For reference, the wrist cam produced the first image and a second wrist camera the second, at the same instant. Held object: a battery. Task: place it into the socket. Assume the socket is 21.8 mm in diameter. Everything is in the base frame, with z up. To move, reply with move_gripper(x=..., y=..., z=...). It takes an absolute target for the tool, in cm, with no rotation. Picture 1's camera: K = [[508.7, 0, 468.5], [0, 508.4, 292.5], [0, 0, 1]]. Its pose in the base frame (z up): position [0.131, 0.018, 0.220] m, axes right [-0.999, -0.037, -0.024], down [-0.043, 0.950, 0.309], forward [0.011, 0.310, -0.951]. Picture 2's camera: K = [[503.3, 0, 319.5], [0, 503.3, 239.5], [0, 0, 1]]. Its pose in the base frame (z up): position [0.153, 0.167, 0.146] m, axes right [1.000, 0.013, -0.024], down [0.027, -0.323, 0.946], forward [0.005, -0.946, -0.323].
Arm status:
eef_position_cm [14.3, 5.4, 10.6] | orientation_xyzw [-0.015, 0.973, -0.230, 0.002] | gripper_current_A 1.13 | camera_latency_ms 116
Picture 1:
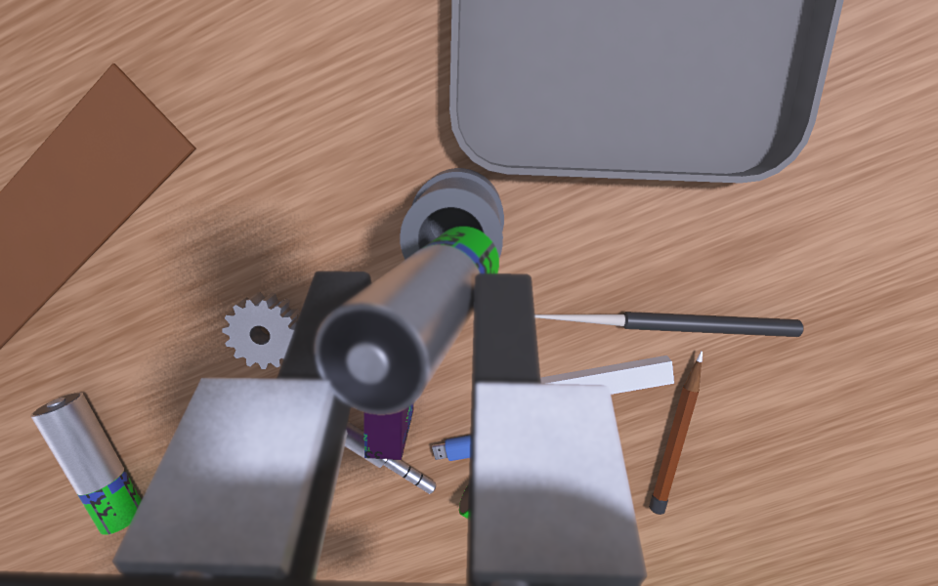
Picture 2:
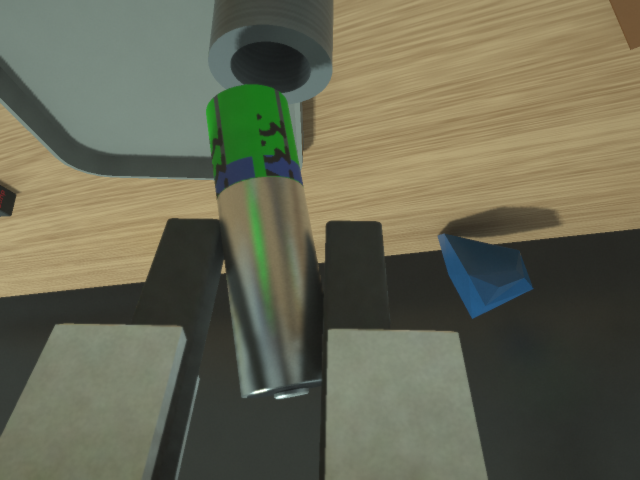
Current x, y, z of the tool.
[14.3, 5.4, 10.6]

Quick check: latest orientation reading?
[-0.015, 0.973, -0.230, 0.002]

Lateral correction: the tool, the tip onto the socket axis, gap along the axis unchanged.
move_gripper(x=14.8, y=5.1, z=10.6)
